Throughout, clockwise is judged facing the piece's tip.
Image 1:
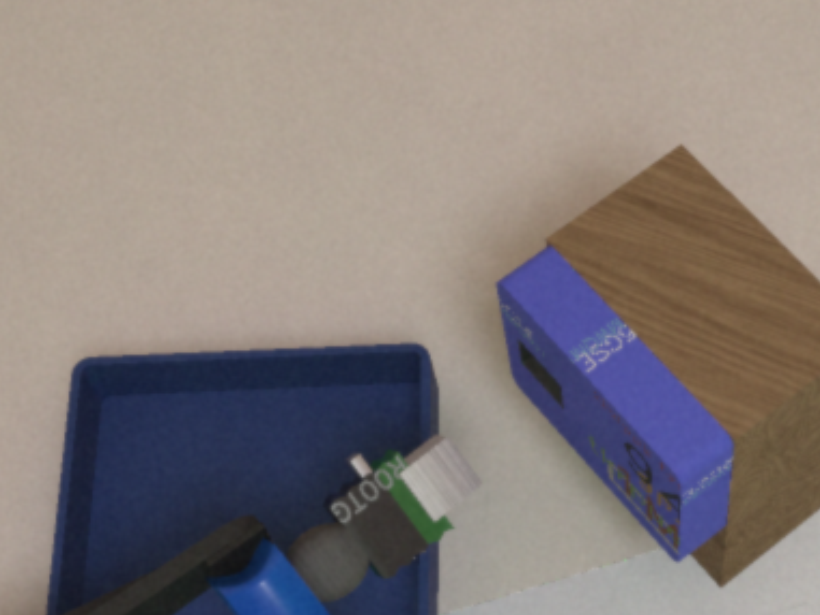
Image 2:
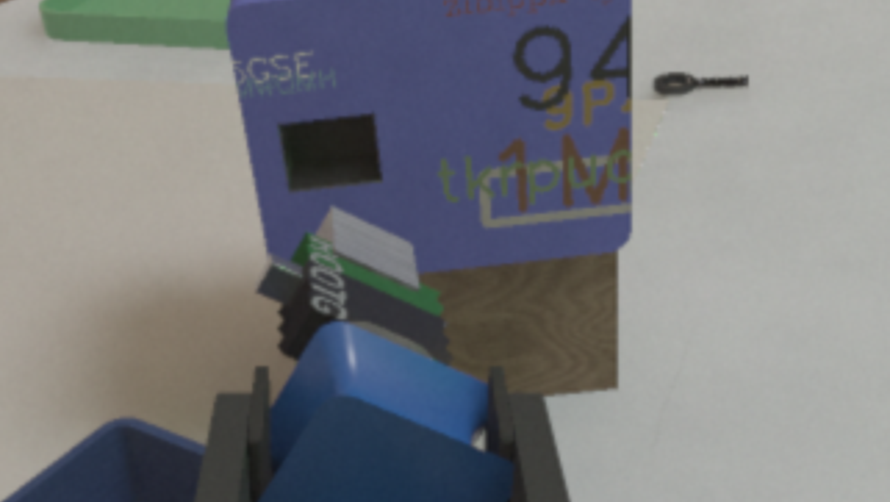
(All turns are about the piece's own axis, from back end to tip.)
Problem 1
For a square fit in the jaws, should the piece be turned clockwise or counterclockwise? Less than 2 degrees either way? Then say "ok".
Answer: Clockwise
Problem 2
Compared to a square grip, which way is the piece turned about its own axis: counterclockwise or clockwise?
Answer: Counterclockwise
